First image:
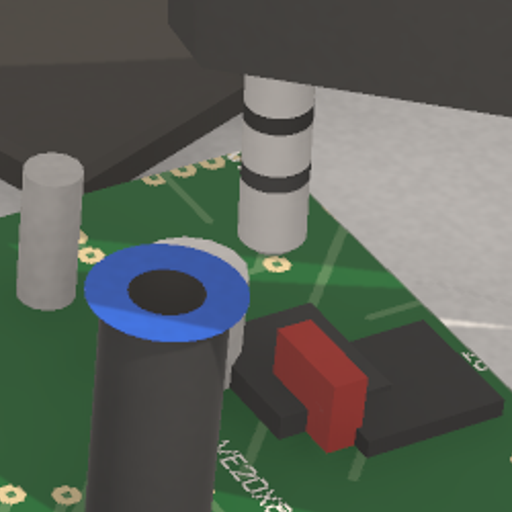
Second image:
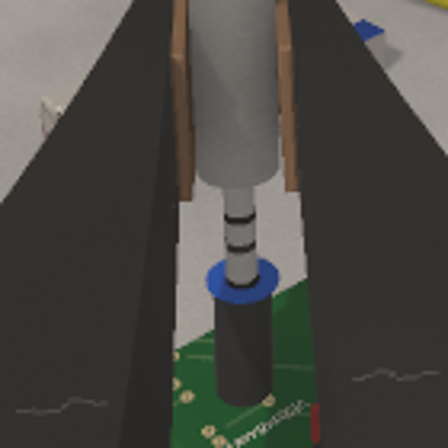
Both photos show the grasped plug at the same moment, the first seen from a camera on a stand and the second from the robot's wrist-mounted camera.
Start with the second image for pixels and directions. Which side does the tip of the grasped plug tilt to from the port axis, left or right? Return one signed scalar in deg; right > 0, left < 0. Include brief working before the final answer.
Tip at x=242, y=277
30 mm back along its center line: x=233, y=33
If it were straight, that would be at x=238, y=38
The difference has a component of 4.9 px left
At about 9.36 px/mm, that's 4.9 / 9.36 = 0.5 mm
Its tail end leans asin(0.5 / 30) = 1° that way, so its tip points right
Answer: 1
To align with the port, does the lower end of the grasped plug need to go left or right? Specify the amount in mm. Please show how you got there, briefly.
Tip at x=242, y=277, port at x=242, y=279
Gap along the axis ≈ 4.0 mm
Pushed straight in, it lands at x=242, y=308
Its miss has a component of 0.7 px left
Scale that way ≈ 8.77 px/mm
Offset = 0.7 / 8.77 = 0.1 mm
Answer: Right, 0.1 mm
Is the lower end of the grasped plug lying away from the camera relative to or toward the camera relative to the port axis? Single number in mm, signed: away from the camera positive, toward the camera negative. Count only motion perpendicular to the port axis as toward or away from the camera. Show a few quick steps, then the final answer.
The second image: tip at x=242, y=277, port at x=242, y=279
The first image: tip at x=271, y=241, port at x=167, y=292
Let g be the gap along the axis, d the offset away from the second image's camera, and s the offset to the right in the second image
s ≈ -0.1 mm
In the second image it looks 0.1 mm out along the axis: 0.8 g + 0.6 d = 0.1
In the first image it looks 5.1 mm across the axis (right is positive): -1.0 d + 0.06 s = 5.1
Solving: g = 4.0 mm, d = -5.1 mm
Answer: -5.1
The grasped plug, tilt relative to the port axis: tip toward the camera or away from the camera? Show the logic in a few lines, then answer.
Tip at x=242, y=277
30 mm back along its center line: x=233, y=33
If it were straight, that would be at x=238, y=38
The difference has a component of 6.0 px away from the camera
At about 4.64 px/mm, that's 6.0 / 4.64 = 1.3 mm
Its tail end leans asin(1.3 / 30) = 2° that way, so its tip points toward the camera
Answer: Toward
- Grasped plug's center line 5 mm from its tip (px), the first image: x=275, y=160
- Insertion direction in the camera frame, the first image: [-0.02, 0.78, 0.62]
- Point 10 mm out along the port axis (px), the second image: x=241, y=204
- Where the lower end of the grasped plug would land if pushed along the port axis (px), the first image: x=264, y=305
